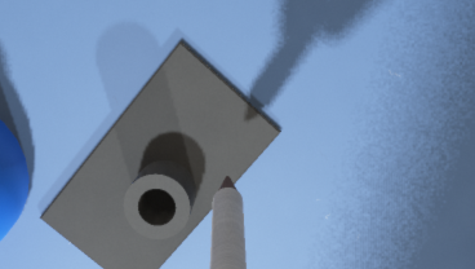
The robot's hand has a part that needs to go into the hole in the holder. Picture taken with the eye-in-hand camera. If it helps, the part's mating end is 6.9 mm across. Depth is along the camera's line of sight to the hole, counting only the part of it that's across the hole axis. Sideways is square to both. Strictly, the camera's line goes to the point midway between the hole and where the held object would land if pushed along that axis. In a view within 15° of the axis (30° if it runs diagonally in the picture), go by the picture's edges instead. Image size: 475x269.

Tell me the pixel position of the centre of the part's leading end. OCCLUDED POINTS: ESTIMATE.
[227, 178]
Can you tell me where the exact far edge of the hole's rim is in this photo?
[150, 224]
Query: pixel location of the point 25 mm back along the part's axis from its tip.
[227, 213]
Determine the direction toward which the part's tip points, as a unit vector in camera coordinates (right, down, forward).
[0.00, -0.47, 0.88]
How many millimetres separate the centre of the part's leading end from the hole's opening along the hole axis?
7.1 mm
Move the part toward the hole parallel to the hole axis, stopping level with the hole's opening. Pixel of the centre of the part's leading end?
[229, 172]
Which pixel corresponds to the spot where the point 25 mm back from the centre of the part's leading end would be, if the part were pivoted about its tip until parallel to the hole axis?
[222, 201]
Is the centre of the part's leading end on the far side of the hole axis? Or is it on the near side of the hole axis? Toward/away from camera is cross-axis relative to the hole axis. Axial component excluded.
near side
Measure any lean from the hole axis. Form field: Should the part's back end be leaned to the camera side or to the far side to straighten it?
The back end should be leaned 5° to the camera side.
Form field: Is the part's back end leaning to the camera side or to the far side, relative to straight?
The back end leans 5° to the far side.
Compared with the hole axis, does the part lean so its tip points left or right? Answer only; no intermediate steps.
left
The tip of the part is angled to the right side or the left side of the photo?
It is angled to the left side.
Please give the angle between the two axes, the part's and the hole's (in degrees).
8°
